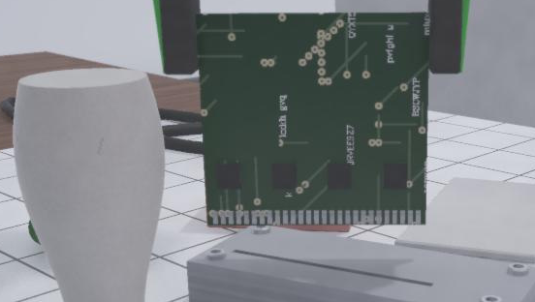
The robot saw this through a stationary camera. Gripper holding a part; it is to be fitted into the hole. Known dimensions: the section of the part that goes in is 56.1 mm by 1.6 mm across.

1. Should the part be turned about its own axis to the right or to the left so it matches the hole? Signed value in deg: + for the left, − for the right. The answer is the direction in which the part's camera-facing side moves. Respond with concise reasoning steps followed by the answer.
Across its leading end, its midline runs from (211, 224) to (422, 224)
Matched to the hole, that would run from (227, 211) to (415, 239)
So it's rolled about 25° to the right
=> +25
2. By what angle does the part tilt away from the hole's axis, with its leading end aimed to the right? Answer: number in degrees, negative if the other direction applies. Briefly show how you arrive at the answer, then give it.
Leading end at (316, 224)
50 mm back along its center line: (312, 28)
If it were straight, that would be at (312, 28)
The difference has a component of 0.0 px to the left
At about 4.15 px/mm, that's 0.0 / 4.15 = 0.0 mm
Its back end leans asin(0.0 / 50) = 0° that way
=> 0
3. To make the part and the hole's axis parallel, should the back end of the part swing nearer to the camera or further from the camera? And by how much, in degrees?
0°
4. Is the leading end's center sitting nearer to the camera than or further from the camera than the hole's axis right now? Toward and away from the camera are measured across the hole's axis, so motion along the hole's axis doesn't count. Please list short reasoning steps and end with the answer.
Leading end at (316, 224), hole at (327, 266)
Gap along the axis ≈ 9.0 mm
Pushed straight in, it lands at (317, 257)
Its miss has a component of 9.8 px further from the camera
Scale that way ≈ 1.4 px/mm
Offset = 9.8 / 1.4 = 7.0 mm
=> Further
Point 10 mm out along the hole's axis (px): (326, 229)
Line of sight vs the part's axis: 71°
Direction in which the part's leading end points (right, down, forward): [0.01, 0.96, 0.29]
